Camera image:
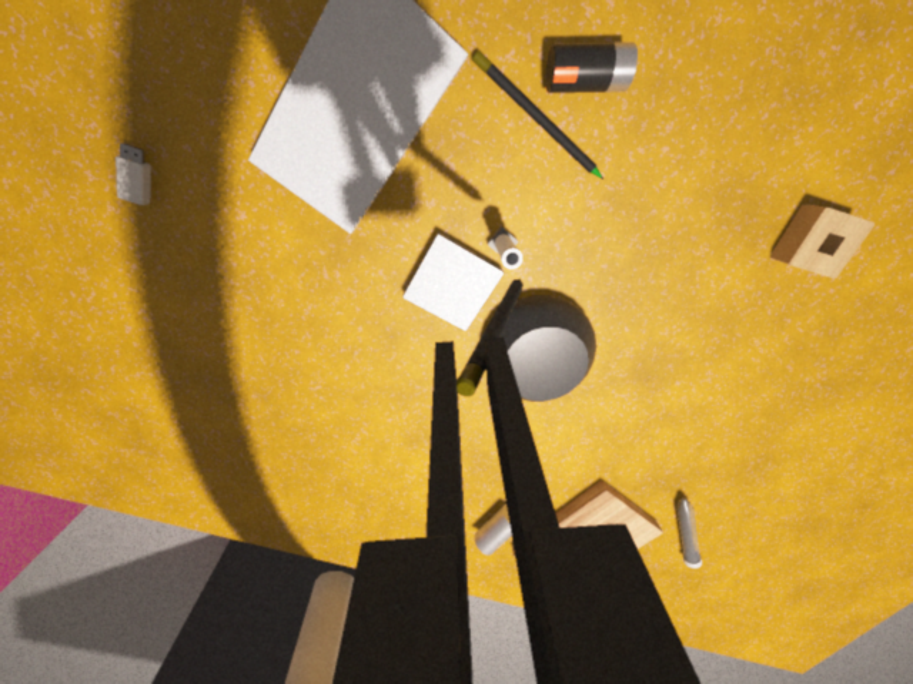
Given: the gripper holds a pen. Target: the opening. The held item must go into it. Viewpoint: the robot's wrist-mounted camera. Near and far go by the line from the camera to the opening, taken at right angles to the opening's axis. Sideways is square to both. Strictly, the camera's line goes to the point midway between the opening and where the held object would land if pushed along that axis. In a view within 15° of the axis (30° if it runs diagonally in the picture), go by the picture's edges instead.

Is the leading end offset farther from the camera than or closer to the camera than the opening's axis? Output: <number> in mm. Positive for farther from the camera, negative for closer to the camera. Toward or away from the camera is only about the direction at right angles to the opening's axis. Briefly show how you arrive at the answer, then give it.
Leading end at [519, 279], opening at [512, 258]
Gap along the axis ≈ 33.6 mm
Pushed straight in, it lands at [511, 263]
Its miss has a component of 3.7 px farther from the camera
Scale that way ≈ 1.45 px/mm
Offset = 3.7 / 1.45 = 2.6 mm
Final answer: 2.6
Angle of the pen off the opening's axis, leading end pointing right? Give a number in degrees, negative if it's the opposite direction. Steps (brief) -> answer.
Leading end at [519, 279]
50 mm back along its center line: [504, 309]
If it were straight, that would be at [537, 310]
The difference has a component of 28.2 px left
At about 2.13 px/mm, that's 28.2 / 2.13 = 13.2 mm
Its rear end leans asin(13.2 / 50) = 15° that way, so its leading end points right
Final answer: 15
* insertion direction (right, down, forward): [-0.02, -0.45, 0.89]
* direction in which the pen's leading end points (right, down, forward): [0.29, -0.43, 0.86]
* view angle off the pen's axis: 19 degrees
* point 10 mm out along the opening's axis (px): [514, 262]
